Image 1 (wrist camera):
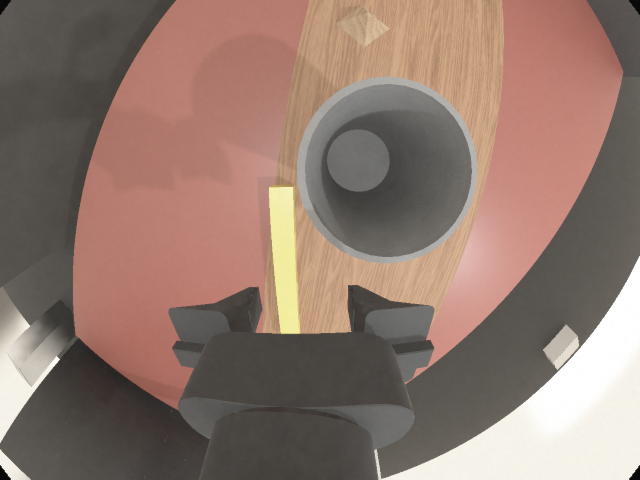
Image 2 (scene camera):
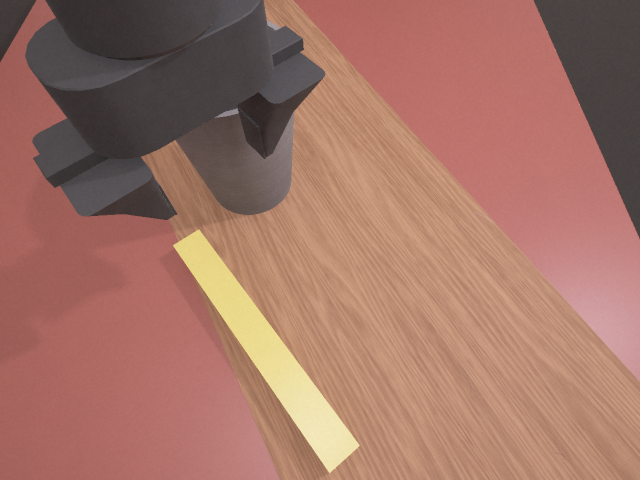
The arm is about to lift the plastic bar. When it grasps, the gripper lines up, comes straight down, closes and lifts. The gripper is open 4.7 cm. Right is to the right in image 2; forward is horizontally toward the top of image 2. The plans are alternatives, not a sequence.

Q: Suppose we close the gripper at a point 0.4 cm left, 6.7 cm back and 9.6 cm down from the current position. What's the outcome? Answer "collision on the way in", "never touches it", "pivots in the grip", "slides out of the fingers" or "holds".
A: collision on the way in

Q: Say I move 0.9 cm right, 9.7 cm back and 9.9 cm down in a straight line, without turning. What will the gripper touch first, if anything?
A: The plastic bar

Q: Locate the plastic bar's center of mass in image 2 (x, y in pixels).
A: [256, 336]
